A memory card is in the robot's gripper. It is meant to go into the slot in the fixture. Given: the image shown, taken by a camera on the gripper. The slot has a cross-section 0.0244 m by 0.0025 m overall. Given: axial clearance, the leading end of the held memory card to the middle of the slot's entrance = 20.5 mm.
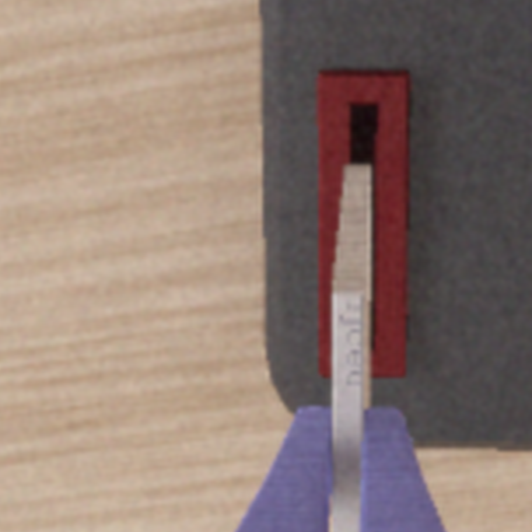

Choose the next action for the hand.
It's lined up and straight, so push it straight in.
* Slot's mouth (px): [362, 231]
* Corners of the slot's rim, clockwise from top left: [350, 105], [377, 105], [375, 351], [349, 350]
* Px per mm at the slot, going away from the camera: 10.0
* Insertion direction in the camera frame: [0.06, -0.37, 0.93]
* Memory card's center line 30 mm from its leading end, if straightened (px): [346, 450]
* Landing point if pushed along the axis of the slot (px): [363, 231]
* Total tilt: 0°
